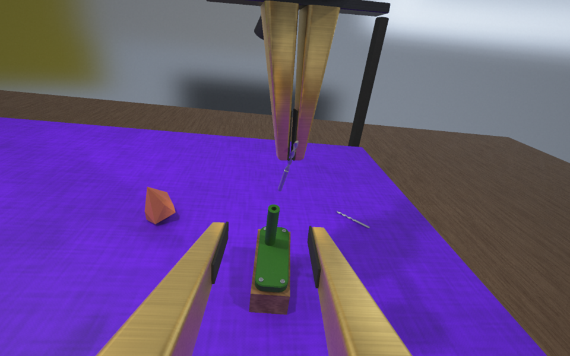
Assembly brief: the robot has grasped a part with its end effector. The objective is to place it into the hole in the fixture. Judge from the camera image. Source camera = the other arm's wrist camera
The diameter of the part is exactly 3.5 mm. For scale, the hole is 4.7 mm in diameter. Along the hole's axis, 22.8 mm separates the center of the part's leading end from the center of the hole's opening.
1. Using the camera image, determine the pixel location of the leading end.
[279, 190]
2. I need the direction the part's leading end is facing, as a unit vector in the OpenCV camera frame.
[-0.24, 0.66, 0.71]
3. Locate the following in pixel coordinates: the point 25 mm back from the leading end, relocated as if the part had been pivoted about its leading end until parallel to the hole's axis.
[282, 167]
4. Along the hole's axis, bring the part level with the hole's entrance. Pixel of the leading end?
[277, 208]
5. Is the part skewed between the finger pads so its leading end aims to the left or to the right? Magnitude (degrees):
6 degrees left
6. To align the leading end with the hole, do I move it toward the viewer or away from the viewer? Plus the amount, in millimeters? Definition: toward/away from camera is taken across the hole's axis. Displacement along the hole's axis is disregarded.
0.9 mm toward
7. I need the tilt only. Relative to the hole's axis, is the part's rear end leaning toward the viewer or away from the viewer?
Toward
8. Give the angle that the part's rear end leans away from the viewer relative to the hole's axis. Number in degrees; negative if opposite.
-6
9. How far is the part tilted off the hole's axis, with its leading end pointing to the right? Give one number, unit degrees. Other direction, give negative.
-8
